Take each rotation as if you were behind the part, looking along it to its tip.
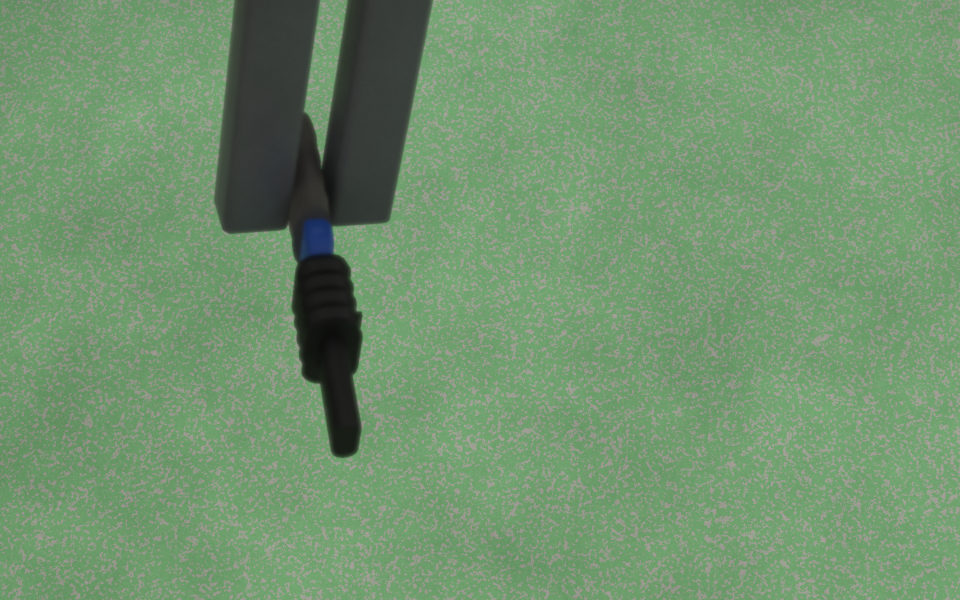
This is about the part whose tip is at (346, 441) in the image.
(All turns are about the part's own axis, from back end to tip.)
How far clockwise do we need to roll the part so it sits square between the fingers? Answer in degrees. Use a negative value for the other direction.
-4
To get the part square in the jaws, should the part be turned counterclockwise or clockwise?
Counterclockwise
